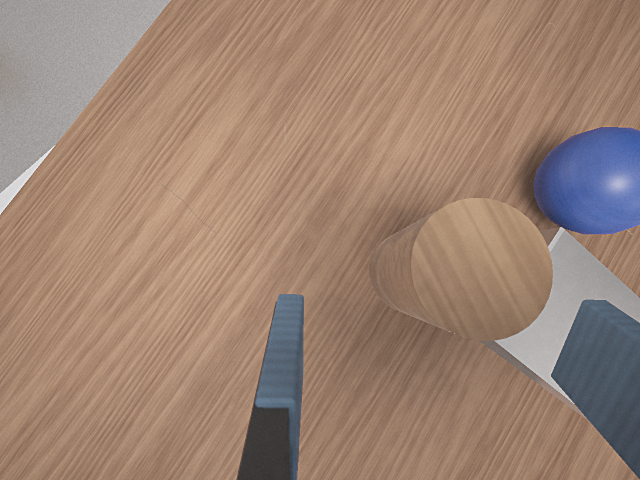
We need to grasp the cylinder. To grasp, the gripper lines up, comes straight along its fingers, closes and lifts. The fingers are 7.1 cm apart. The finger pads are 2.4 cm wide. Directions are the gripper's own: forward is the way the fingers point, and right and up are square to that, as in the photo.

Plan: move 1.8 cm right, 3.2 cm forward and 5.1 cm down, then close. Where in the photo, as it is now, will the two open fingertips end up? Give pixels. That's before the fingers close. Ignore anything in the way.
[348, 380] and [512, 382]

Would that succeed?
No.

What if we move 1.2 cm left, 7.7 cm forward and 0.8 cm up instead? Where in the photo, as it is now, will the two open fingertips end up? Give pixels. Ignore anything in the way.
[286, 214] and [432, 217]
